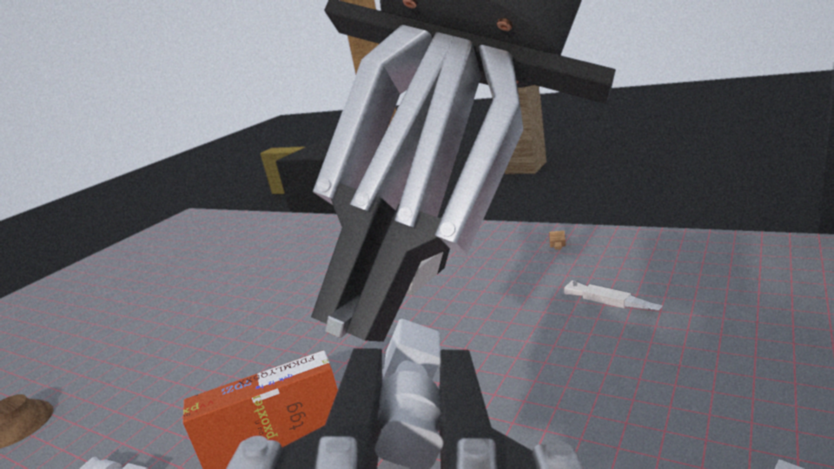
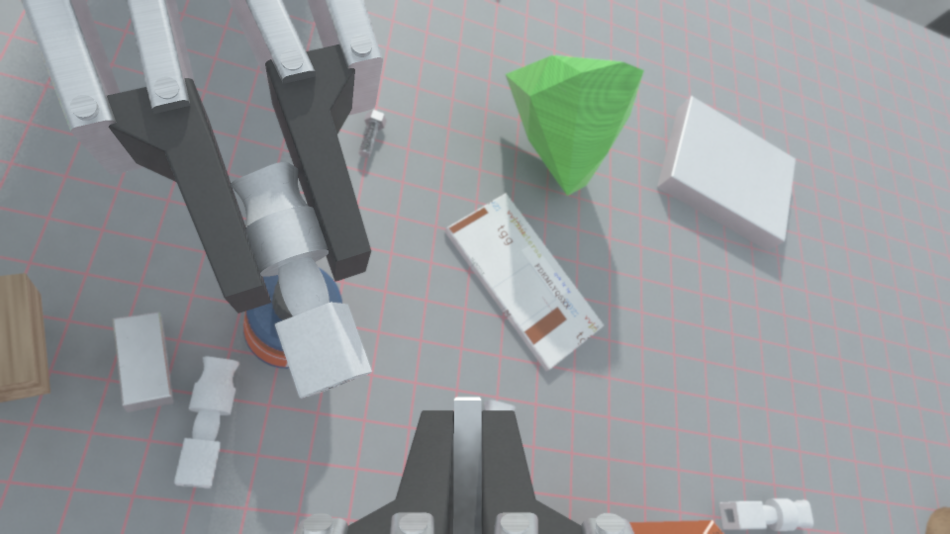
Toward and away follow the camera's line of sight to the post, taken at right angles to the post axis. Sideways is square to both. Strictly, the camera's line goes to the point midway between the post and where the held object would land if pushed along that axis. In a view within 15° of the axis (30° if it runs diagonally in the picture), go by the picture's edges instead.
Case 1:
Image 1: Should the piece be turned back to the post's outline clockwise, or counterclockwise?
counterclockwise
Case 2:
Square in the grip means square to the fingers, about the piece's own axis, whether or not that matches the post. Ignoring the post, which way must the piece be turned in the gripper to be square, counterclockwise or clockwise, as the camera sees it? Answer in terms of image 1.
It must be turned counterclockwise in the gripper.
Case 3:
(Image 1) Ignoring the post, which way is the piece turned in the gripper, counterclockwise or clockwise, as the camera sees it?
It's turned clockwise in the gripper.
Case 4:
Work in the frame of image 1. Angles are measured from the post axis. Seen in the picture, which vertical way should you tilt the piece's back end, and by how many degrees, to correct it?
Up, 17°
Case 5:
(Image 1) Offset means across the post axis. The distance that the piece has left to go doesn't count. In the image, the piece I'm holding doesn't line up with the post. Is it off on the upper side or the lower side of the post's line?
lower
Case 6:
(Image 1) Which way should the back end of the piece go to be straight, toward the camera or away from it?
Away from the camera, by 13°.
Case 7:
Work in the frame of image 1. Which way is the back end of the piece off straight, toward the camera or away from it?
Toward the camera, by 13°.
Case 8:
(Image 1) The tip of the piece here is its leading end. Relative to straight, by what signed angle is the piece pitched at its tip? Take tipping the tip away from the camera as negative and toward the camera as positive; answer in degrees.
-13°
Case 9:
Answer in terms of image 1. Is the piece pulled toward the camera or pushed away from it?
pulled
